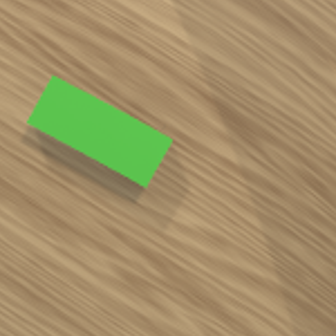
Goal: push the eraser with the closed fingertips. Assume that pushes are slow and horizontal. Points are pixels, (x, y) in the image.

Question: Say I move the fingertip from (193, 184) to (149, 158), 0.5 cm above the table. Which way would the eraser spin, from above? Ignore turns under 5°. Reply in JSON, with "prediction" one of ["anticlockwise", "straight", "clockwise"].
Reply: {"prediction": "straight"}
